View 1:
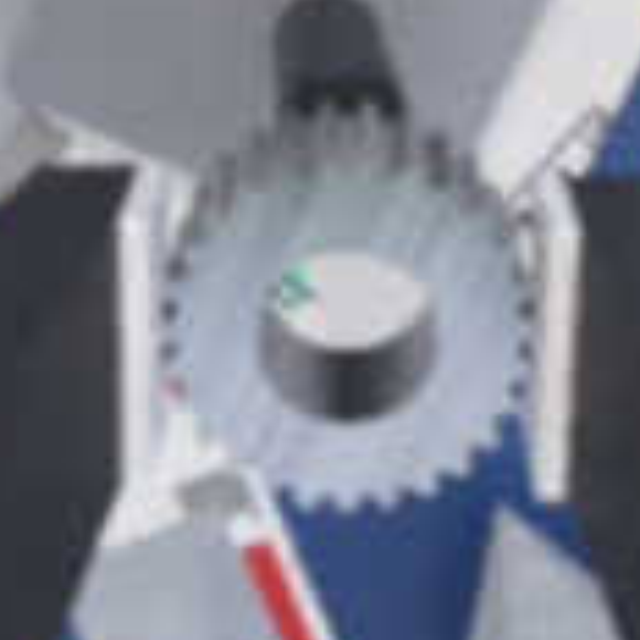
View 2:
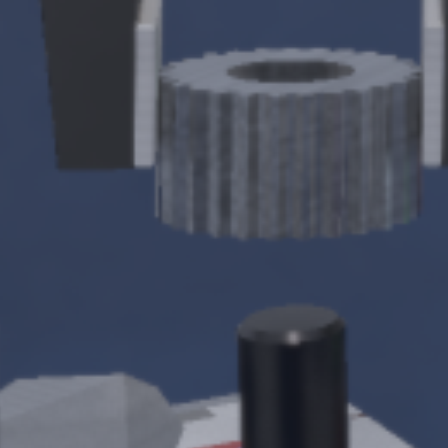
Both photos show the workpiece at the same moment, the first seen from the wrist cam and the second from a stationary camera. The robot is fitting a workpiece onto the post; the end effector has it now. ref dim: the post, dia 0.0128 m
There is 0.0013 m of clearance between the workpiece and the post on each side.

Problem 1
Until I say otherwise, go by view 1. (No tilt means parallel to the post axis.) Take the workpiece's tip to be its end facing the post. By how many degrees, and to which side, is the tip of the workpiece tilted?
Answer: 2° to the right
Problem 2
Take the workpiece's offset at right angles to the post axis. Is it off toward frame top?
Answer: No
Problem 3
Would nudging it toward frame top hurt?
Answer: No
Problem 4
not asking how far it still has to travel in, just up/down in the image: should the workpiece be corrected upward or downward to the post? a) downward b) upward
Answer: b
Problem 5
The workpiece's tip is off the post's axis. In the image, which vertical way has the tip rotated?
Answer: Up
